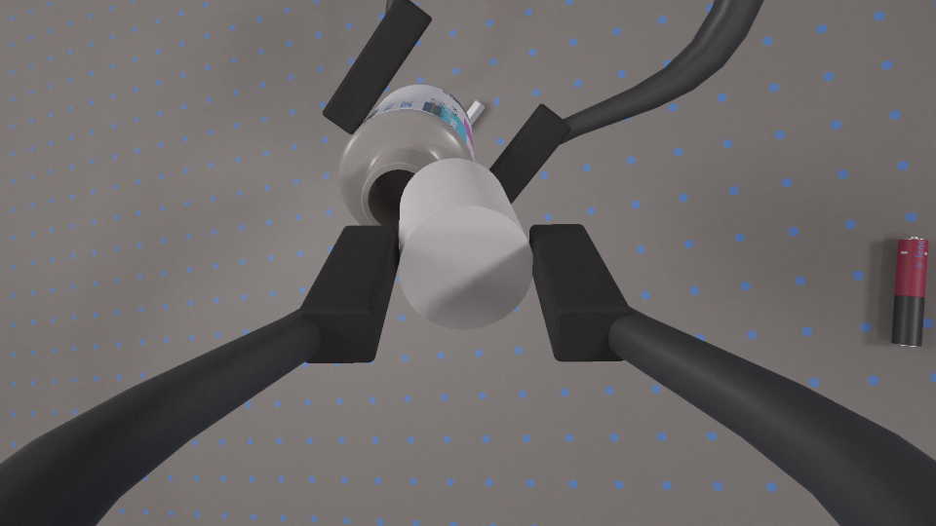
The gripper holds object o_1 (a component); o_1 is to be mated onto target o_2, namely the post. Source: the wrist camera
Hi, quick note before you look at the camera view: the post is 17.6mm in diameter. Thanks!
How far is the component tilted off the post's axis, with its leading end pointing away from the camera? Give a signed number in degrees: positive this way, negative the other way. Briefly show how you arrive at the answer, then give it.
Leading end at (453, 210)
30 mm back along its center line: (466, 268)
If it were straight, that would be at (451, 261)
The difference has a component of 4.2 px away from the camera
At about 5.59 px/mm, that's 4.2 / 5.59 = 0.8 mm
Its back end leans asin(0.8 / 30) = 2° that way, so its leading end points towards the camera
Answer: -2
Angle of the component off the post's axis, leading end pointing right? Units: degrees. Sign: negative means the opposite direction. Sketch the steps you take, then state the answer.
Leading end at (453, 210)
30 mm back along its center line: (466, 268)
If it were straight, that would be at (451, 261)
The difference has a component of 16.1 px right
At about 5.97 px/mm, that's 16.1 / 5.97 = 2.7 mm
Its back end leans asin(2.7 / 30) = 5° that way, so its leading end points left
Answer: -5
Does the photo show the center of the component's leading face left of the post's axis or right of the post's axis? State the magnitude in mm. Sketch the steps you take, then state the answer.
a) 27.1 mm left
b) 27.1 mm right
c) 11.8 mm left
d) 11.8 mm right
Leading end at (453, 210), post at (400, 201)
Gap along the axis ≈ 11.1 mm
Pushed straight on, it lands at (454, 196)
Its miss has a component of 52.5 px right
Scale that way ≈ 4.45 px/mm
Offset = 52.5 / 4.45 = 11.8 mm
Answer: d
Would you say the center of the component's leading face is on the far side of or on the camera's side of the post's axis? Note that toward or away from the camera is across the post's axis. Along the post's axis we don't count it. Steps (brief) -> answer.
Leading end at (453, 210), post at (400, 201)
Gap along the axis ≈ 11.1 mm
Pushed straight on, it lands at (454, 196)
Its miss has a component of 14.6 px towards the camera
Scale that way ≈ 4.28 px/mm
Offset = 14.6 / 4.28 = 3.4 mm
Answer: Camera's side
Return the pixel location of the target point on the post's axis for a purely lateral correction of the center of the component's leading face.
(395, 215)
